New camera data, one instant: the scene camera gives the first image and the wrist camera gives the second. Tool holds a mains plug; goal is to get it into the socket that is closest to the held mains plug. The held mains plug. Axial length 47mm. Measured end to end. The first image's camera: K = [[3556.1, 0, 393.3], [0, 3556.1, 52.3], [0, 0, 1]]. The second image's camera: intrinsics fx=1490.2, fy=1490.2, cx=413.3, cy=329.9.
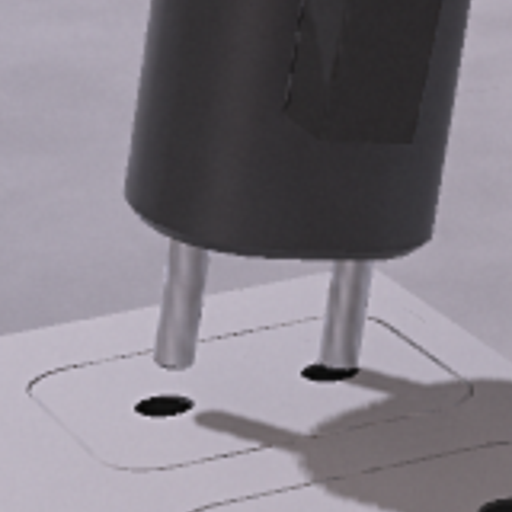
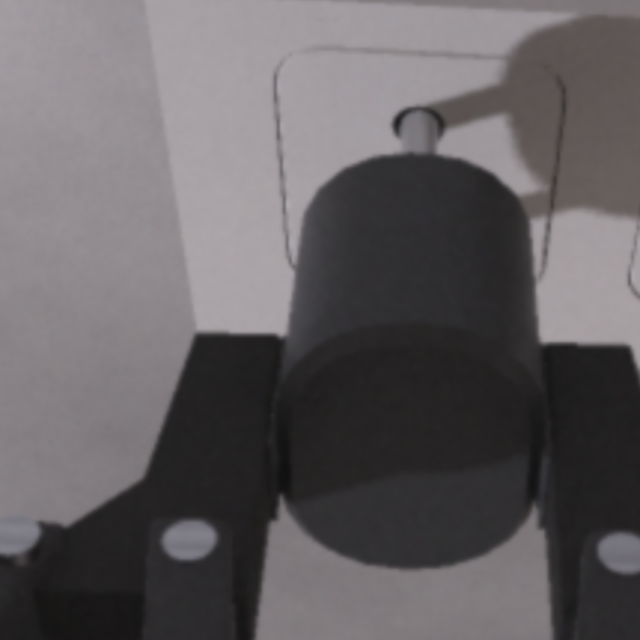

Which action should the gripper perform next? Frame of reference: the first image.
Tilt the mains plug's back end 12 deg to the left, pivoting on its leading end. Move the mains plug 1.0 mm to the left. Then slide it straight in.
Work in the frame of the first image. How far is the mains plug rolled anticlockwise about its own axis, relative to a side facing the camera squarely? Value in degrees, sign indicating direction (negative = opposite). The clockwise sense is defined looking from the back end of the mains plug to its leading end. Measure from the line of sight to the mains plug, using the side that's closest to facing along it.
25
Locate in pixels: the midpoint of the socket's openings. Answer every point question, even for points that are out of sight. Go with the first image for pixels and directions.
(247, 388)
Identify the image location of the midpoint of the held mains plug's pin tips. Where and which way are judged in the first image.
(255, 365)
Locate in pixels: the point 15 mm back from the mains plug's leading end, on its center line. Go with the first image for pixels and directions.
(276, 230)
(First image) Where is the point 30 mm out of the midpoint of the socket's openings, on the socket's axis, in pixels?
(229, 118)
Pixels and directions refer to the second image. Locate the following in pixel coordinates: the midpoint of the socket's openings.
(417, 183)
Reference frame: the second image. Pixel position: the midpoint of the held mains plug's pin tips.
(417, 192)
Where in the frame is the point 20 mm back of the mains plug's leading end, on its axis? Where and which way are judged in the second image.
(414, 294)
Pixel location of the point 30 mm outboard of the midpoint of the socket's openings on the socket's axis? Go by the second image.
(399, 379)
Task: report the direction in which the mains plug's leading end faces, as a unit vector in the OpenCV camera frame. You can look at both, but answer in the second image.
[0.02, -0.63, 0.77]
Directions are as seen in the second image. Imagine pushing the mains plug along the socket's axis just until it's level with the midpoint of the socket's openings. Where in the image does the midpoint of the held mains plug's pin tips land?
(418, 177)
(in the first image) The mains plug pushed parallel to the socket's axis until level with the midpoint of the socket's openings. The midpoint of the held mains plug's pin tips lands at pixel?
(257, 387)
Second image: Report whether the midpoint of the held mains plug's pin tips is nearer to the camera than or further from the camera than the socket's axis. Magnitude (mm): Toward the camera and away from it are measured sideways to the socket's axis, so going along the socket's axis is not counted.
1.0 mm nearer
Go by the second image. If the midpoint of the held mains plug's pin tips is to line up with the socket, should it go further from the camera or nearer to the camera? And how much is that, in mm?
1.0 mm further
